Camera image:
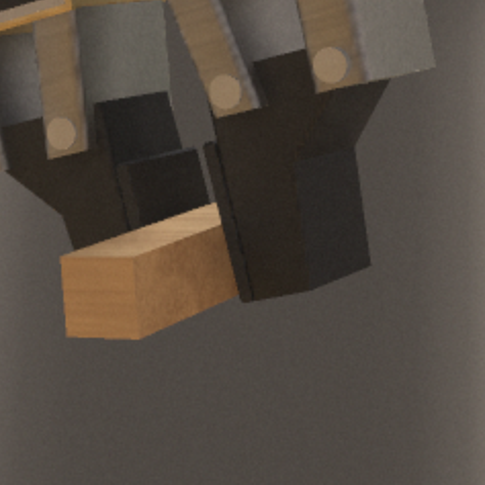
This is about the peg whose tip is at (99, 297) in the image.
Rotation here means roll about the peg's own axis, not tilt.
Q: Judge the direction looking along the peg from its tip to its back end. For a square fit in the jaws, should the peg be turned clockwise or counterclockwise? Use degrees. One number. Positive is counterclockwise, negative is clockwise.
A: 11.1
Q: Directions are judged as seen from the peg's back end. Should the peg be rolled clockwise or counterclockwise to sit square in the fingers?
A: clockwise
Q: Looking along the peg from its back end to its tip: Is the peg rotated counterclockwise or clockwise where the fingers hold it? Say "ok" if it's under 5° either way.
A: counterclockwise
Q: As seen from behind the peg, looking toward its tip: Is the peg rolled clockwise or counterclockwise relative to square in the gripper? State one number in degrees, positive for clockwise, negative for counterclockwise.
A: -11.1
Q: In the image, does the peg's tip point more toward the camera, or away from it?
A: toward
